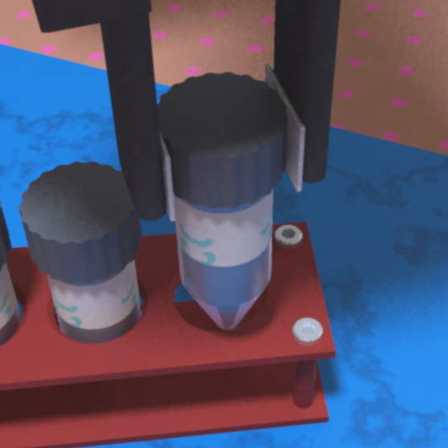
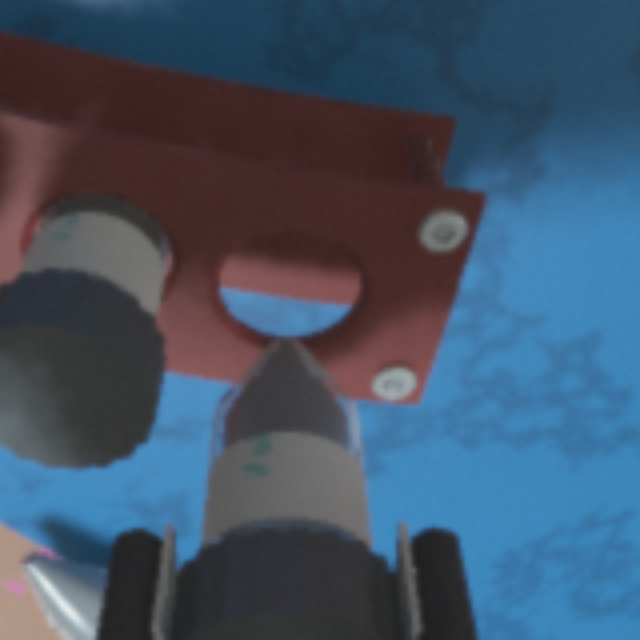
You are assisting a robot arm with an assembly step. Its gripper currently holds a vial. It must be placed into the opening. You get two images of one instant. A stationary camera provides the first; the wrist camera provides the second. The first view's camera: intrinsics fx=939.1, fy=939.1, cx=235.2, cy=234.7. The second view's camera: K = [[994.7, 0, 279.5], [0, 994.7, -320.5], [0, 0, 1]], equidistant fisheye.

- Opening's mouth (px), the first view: (217, 292)
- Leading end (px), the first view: (227, 321)
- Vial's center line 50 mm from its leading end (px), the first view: (221, 157)
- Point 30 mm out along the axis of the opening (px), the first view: (213, 202)
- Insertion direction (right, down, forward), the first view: [0.01, 0.68, 0.73]
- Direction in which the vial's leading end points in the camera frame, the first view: [0.01, 0.68, 0.73]
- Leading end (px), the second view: (285, 348)
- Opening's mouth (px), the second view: (290, 292)
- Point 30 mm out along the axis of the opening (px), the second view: (291, 423)
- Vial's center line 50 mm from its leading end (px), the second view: (286, 600)
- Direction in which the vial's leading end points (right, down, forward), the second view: [0.00, 0.00, 1.00]
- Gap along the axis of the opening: 1.5 mm
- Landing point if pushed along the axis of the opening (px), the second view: (285, 342)
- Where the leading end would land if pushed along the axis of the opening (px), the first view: (227, 325)

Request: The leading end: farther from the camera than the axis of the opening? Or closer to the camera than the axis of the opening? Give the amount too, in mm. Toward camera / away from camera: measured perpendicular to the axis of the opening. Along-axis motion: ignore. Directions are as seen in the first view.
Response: Closer, 9.8 mm

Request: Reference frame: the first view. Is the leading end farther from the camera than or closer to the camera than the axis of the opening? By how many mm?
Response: Closer, 9.8 mm
